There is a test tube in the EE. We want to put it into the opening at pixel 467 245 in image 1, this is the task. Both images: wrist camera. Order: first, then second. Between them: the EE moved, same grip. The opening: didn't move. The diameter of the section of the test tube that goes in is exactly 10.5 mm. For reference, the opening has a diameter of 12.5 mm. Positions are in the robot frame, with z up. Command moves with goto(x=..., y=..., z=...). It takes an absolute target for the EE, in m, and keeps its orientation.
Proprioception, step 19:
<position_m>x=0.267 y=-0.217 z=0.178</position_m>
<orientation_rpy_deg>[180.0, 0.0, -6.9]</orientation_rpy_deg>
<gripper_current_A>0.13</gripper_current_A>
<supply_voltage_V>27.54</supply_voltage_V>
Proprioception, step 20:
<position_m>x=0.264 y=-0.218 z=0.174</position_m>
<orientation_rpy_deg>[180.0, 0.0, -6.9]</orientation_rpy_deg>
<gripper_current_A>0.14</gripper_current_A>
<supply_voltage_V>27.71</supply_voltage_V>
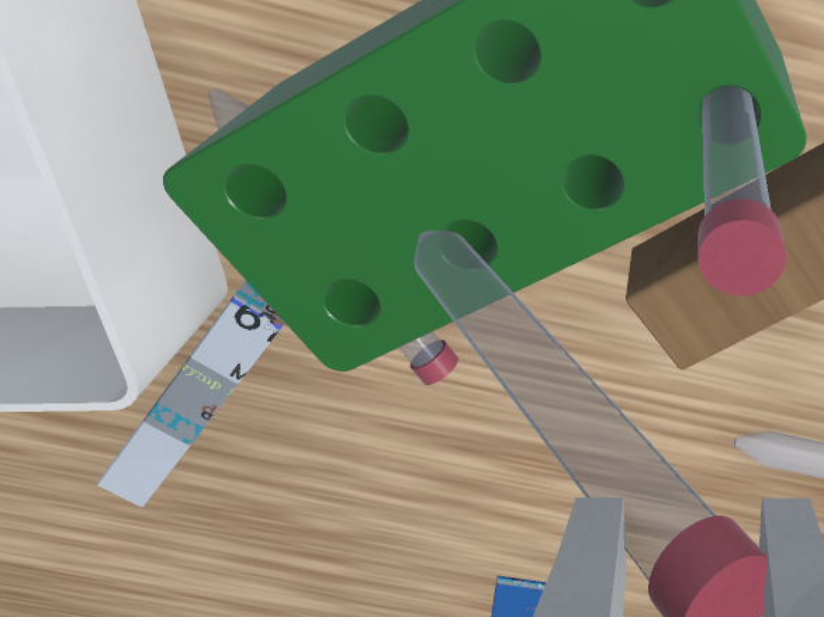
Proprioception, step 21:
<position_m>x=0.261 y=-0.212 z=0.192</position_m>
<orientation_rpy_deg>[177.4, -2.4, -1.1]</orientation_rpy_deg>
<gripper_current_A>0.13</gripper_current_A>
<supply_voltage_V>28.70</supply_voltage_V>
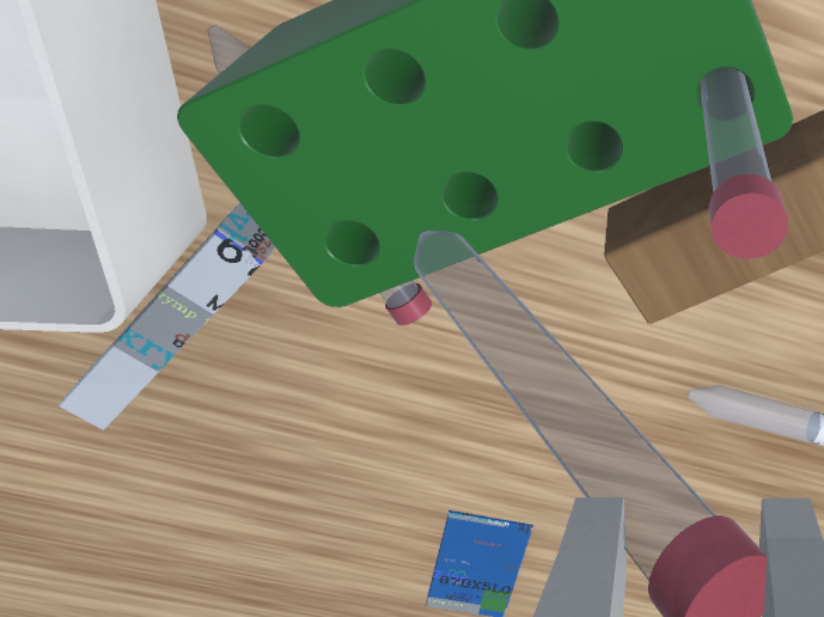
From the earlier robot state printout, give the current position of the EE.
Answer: x=0.261 y=-0.212 z=0.192

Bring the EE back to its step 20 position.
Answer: goto(x=0.264, y=-0.218, z=0.174)

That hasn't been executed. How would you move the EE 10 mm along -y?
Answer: goto(x=0.261, y=-0.222, z=0.192)
